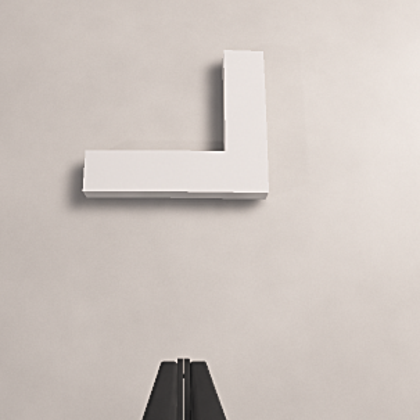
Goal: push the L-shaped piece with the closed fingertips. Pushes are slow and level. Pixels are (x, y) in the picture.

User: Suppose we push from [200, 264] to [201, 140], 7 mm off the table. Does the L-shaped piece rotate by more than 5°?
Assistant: No.
